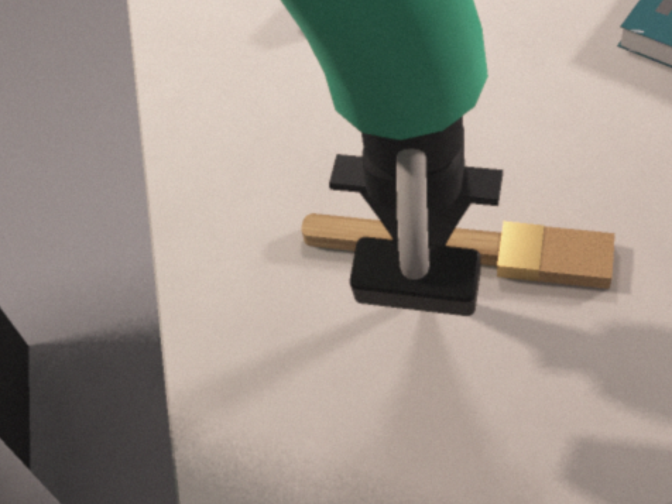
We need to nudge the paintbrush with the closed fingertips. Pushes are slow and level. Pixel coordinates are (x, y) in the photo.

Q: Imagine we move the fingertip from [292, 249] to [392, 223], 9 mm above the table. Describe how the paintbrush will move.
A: It slides, and turns clockwise by about 10° (seen from above).
